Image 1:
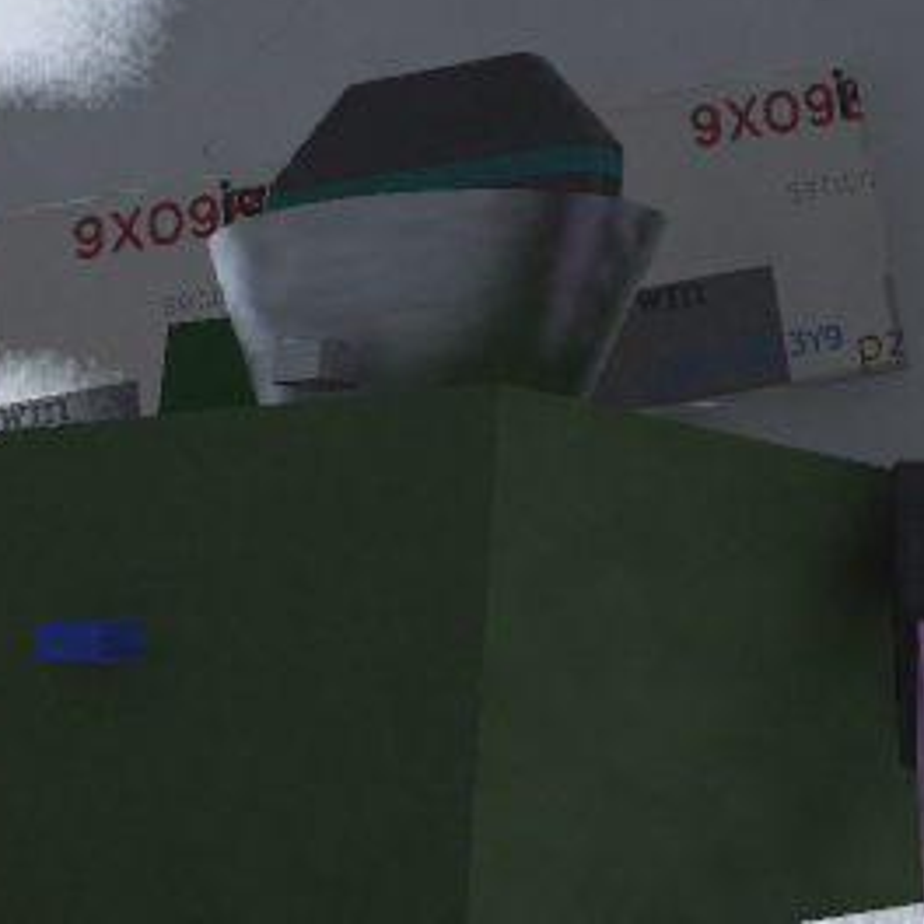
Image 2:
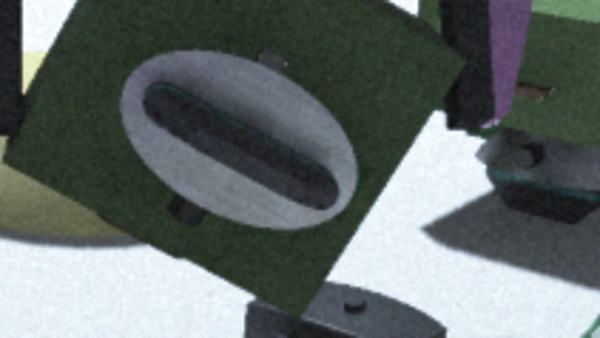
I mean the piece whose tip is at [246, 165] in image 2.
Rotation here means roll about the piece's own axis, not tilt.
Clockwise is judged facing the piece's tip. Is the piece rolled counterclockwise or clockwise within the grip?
clockwise
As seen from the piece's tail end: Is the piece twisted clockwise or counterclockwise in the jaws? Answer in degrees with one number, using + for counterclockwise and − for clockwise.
30
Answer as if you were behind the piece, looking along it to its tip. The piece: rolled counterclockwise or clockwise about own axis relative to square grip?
counterclockwise
